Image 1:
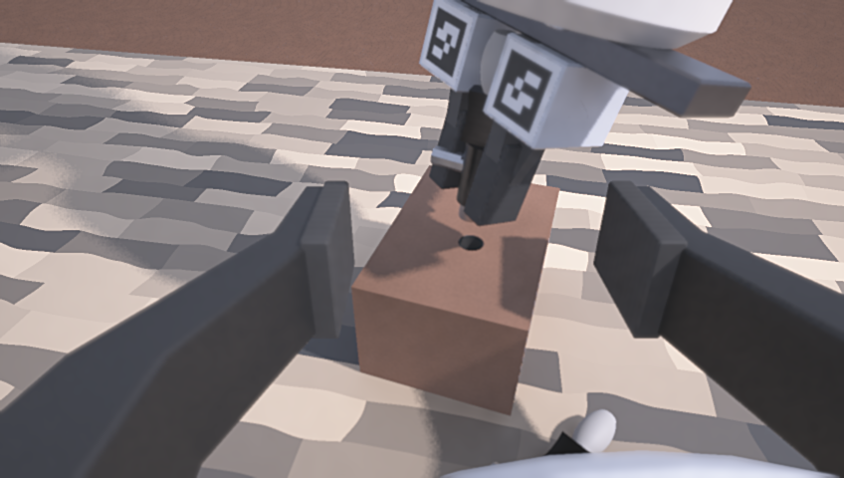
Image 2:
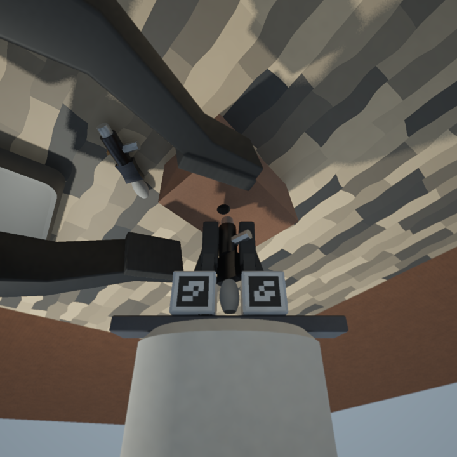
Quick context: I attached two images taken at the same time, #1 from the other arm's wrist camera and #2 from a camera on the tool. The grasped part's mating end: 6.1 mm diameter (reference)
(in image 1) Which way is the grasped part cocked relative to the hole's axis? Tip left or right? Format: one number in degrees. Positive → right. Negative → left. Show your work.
Tip at x=469, y=216
30 mm back along its center line: x=490, y=109
If it were straight, that would be at x=478, y=109
The difference has a component of 12.7 px right
At about 4.38 px/mm, that's 12.7 / 4.38 = 2.9 mm
Its tail end leans asin(2.9 / 30) = 6° that way, so its tip points left
Final answer: -6

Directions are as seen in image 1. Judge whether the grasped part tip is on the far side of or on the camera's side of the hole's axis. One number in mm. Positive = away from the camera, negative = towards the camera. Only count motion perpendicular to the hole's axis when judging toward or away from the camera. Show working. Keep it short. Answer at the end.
Image 1: tip at x=469, y=216, hole at x=471, y=242
Image 2: tip at x=227, y=220, hole at x=223, y=209
Let g be the gap along the axis, d the offset away from image 1's camera, and s the offset to the right in image 1
s ≈ -1.1 mm
In image 1 it looks 7.1 mm out along the axis: 0.78 g + 0.62 d = 7.1
In image 2 it looks 1.4 mm across the axis (right is positive): 0.77 d - 0.64 s = 1.4
Solving: g = 8.4 mm, d = 0.9 mm
Final answer: 0.9

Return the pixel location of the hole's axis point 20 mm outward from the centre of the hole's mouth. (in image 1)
x=476, y=180

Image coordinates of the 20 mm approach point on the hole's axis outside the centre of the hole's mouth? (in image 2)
x=225, y=238

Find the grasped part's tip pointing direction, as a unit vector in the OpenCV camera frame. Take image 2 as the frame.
[-0.02, -0.78, 0.62]

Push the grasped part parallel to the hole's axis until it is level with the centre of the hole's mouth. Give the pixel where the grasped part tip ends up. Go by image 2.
x=226, y=208

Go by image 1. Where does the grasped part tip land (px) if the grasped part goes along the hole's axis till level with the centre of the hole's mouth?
x=467, y=240
